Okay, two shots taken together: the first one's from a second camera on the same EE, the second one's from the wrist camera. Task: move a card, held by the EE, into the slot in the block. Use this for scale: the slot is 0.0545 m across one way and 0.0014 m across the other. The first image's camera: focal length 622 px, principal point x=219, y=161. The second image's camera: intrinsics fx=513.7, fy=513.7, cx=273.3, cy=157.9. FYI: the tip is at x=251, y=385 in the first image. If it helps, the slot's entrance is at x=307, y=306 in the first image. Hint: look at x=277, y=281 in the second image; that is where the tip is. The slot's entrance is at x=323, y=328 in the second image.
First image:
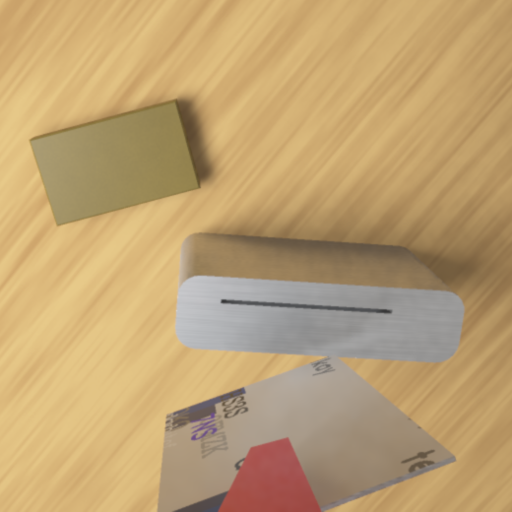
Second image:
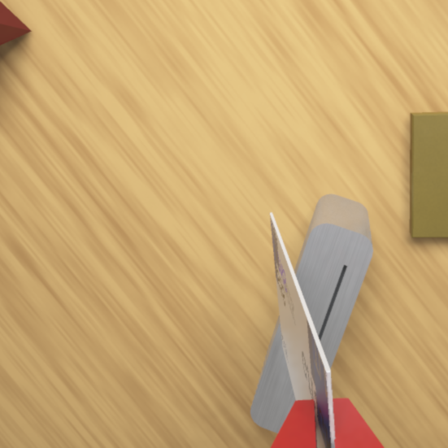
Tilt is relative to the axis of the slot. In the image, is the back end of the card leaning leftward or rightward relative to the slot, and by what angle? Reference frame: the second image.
Rightward, 16°
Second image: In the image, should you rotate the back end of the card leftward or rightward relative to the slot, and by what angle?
Leftward, 16°
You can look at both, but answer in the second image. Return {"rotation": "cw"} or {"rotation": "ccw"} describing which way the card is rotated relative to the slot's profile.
{"rotation": "ccw"}
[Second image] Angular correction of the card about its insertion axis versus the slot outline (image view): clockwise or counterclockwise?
clockwise
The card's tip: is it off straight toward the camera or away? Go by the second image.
Toward, by 2°.
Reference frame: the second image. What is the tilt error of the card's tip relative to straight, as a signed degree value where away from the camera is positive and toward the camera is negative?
-2°
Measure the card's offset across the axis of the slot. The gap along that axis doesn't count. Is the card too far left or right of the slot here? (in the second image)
left
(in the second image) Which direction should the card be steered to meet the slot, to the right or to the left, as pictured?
It should be steered to the right.
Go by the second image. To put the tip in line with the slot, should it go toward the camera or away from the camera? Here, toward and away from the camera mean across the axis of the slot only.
away
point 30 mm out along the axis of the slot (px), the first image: x=327, y=352
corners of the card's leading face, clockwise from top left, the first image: x=170, y=412, x=330, y=355, x=331, y=358, x=171, y=415
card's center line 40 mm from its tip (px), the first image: x=269, y=427
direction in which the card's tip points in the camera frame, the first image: [-0.06, 0.11, 0.99]
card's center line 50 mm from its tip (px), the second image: x=303, y=370
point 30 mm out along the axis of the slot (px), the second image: x=318, y=373
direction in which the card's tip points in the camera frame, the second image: [-0.13, -0.25, 0.96]
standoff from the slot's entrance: 9.8 mm
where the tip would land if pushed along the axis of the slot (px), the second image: x=280, y=271
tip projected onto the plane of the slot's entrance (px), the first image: x=249, y=368
